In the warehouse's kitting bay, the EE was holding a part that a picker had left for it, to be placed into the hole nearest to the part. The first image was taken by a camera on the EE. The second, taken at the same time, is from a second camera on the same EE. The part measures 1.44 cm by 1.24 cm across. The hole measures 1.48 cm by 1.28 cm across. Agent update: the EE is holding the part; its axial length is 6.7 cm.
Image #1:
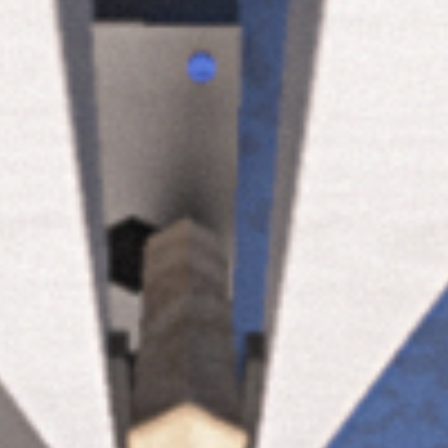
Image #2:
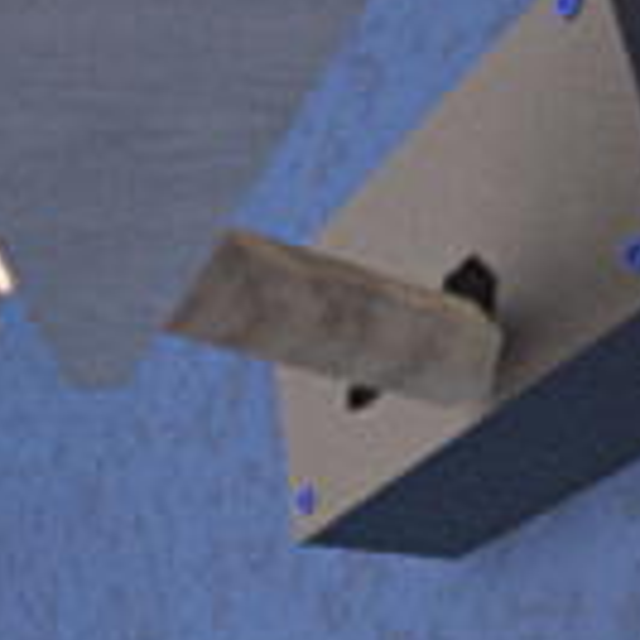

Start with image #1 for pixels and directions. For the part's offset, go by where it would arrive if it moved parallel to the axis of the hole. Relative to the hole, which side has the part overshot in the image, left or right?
Right

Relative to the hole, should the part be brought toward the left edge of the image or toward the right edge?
It should be brought toward the left edge.

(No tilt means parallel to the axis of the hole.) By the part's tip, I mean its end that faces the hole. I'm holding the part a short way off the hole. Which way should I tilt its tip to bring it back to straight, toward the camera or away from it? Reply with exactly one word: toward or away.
toward
